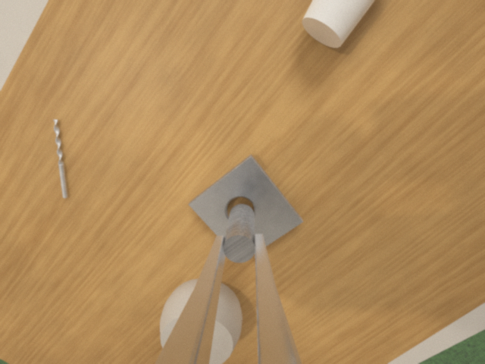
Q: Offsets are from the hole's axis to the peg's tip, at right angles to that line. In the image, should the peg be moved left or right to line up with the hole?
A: Left
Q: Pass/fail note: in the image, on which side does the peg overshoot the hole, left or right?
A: Right
